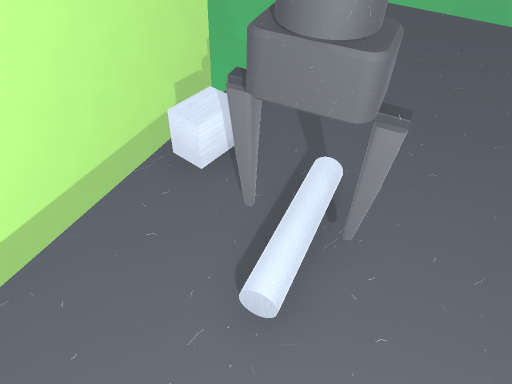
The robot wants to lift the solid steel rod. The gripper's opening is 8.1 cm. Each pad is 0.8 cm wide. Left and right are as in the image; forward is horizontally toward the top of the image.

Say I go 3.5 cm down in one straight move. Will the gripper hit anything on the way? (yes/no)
yes
